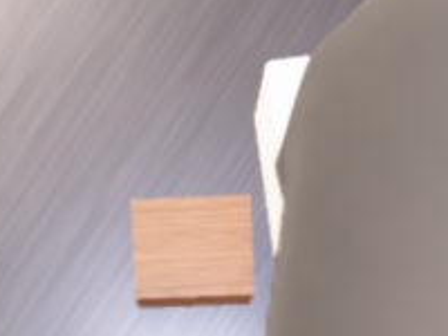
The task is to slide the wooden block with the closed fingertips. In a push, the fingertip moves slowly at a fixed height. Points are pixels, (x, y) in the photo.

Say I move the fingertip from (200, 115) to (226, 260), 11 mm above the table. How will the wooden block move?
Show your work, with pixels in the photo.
In the photo, it goes mostly down.
The center of mass is at (192, 253).
The push's line passes right of the center of mass.
Pushing down, right of the center of mass, turns it clockwise.
Answer: It slides, and turns clockwise by about 40° (seen from above).
